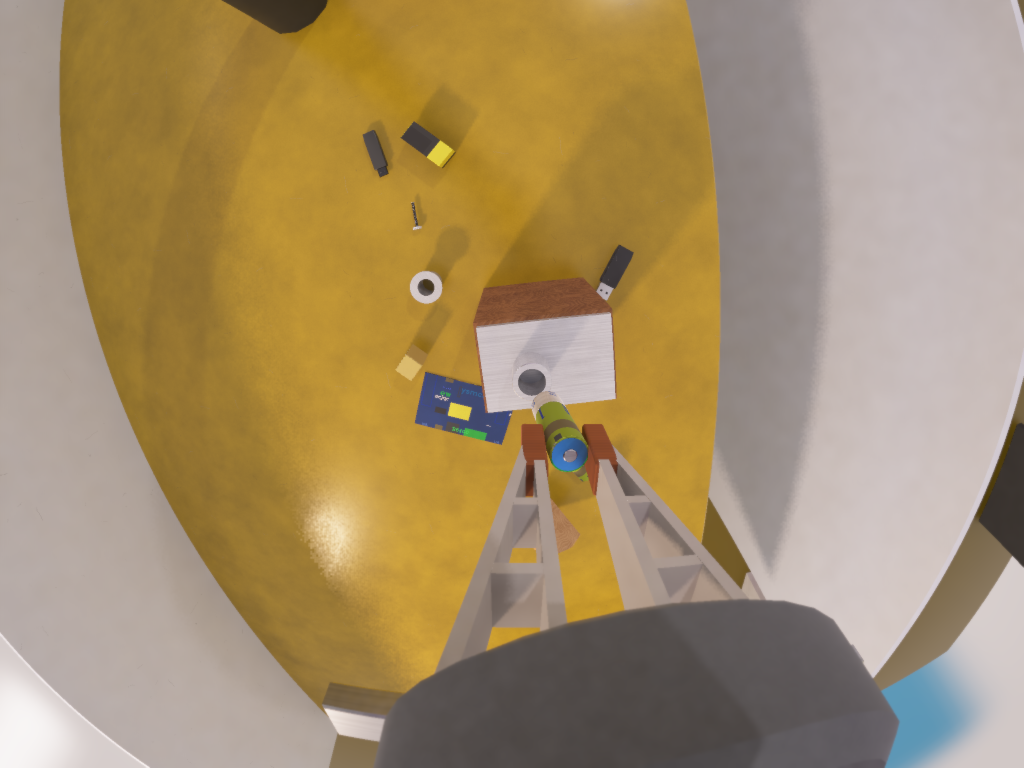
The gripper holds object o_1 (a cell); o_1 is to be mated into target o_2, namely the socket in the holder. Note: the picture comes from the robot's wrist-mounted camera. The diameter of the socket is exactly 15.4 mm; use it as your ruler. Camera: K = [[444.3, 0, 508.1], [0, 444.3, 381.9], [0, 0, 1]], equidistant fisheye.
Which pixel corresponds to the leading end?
[546, 405]
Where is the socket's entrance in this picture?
[532, 382]
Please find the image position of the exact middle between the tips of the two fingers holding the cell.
[561, 438]
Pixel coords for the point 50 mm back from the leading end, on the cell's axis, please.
[569, 454]
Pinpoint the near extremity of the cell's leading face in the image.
[544, 390]
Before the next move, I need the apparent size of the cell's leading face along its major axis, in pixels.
31 px
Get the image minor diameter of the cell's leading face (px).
29 px
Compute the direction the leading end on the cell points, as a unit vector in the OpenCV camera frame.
[-0.08, -0.30, 0.95]
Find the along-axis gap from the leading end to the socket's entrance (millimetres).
41 mm
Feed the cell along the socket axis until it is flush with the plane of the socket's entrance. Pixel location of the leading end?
[541, 378]
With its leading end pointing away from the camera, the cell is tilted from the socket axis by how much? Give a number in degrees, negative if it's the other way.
0
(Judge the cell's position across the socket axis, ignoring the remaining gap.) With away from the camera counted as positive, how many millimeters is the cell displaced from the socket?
-2 mm
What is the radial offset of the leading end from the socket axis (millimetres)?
6 mm
